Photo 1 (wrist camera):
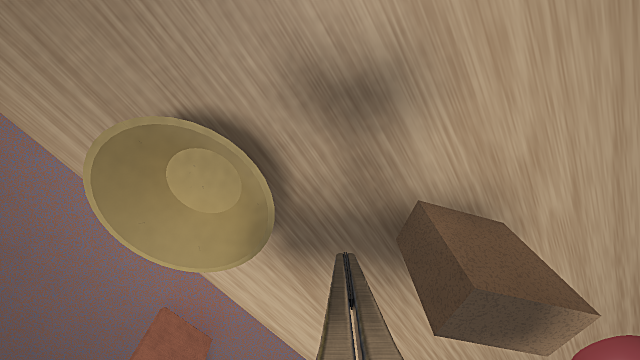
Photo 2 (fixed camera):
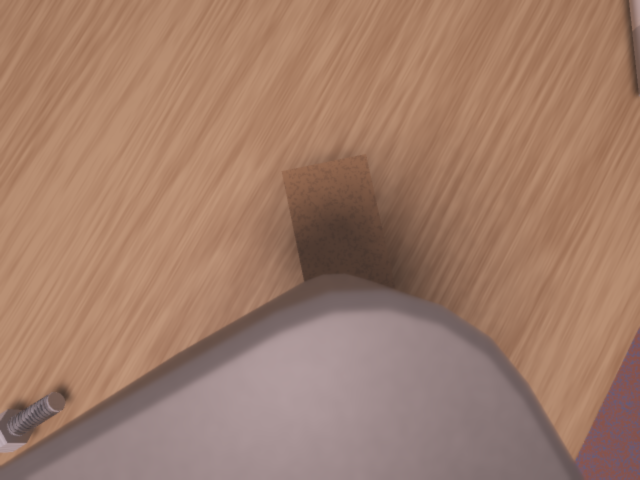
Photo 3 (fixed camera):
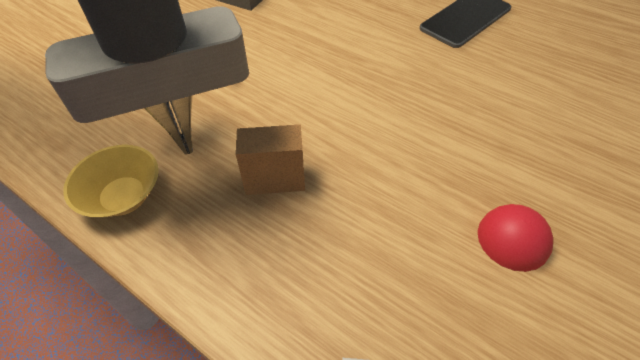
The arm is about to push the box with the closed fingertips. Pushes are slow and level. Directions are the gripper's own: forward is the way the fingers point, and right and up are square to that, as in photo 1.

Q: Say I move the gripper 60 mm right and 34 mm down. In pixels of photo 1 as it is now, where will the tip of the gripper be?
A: [455, 302]

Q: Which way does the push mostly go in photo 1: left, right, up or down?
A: right

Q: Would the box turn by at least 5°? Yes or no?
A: Yes

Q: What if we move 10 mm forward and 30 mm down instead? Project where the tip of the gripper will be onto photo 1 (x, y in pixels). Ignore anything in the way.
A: [342, 282]

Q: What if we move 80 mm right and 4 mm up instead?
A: [517, 248]

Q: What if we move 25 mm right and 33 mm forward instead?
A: [381, 215]
